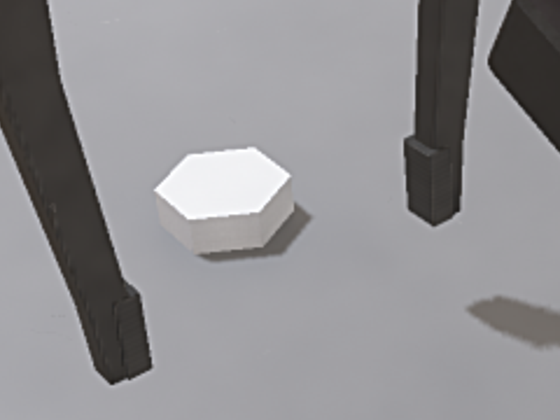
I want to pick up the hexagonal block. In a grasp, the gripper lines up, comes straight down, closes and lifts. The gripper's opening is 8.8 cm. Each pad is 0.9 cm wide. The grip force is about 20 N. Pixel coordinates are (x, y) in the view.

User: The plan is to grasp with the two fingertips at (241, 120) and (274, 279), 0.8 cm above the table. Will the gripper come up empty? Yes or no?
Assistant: No
